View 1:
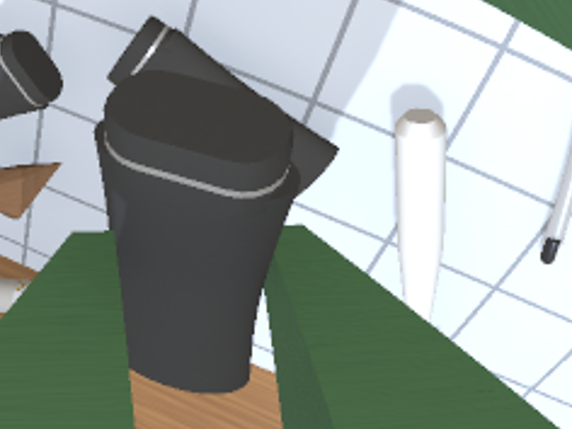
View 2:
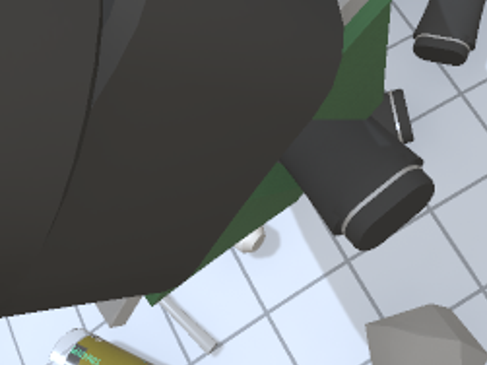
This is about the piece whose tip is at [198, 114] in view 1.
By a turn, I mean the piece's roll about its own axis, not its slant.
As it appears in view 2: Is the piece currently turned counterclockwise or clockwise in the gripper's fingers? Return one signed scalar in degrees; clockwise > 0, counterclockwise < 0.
25
